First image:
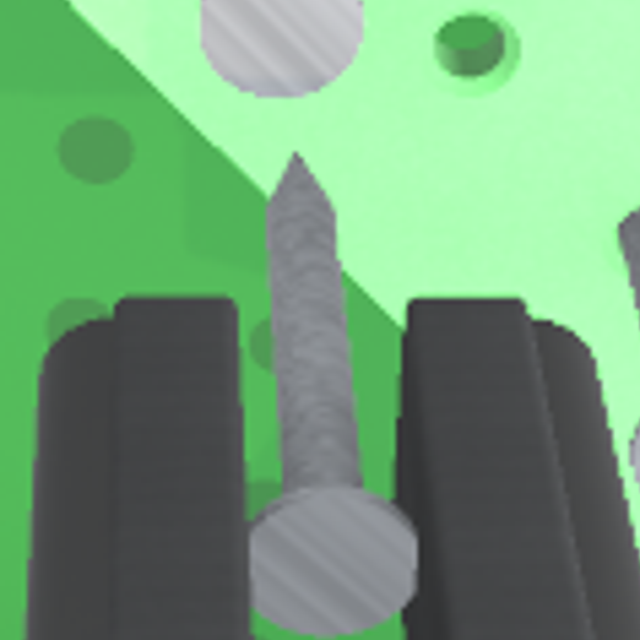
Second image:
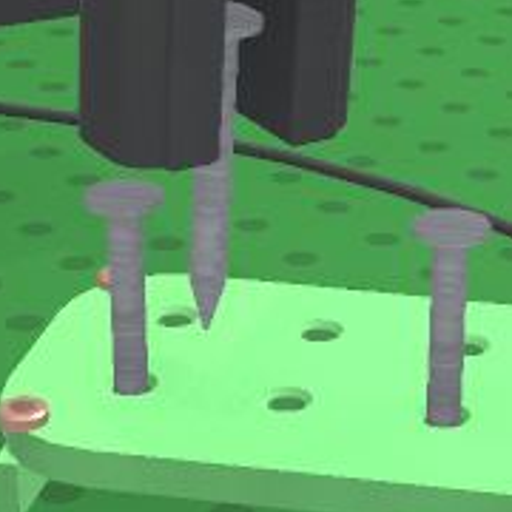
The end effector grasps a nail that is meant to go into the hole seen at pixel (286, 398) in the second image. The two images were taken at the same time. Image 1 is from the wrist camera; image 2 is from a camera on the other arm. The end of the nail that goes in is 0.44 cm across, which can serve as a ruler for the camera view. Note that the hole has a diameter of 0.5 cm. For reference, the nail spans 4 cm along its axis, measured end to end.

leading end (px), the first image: (295, 156)
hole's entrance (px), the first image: (470, 53)
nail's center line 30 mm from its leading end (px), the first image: (319, 451)
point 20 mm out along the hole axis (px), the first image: (495, 199)
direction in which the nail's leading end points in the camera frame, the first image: [0.00, -0.57, 0.82]
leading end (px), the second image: (205, 329)
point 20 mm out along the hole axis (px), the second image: (286, 255)
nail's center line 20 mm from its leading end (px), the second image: (212, 177)
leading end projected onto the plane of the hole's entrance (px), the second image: (207, 427)
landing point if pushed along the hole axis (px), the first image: (291, 60)
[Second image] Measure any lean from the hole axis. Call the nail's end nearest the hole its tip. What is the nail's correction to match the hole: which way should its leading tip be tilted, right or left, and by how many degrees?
Right, 3 degrees
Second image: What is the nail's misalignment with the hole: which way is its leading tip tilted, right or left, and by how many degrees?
Left, 3 degrees
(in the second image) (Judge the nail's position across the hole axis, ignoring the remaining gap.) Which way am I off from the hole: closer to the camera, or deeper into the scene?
Closer to the camera.
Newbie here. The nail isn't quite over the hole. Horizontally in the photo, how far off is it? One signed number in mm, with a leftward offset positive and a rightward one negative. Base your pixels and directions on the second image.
+9.8 mm
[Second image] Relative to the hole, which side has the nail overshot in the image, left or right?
Left
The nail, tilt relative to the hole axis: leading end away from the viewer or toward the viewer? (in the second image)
away
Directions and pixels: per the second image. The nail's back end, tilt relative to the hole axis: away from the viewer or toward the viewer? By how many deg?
toward, 2 degrees
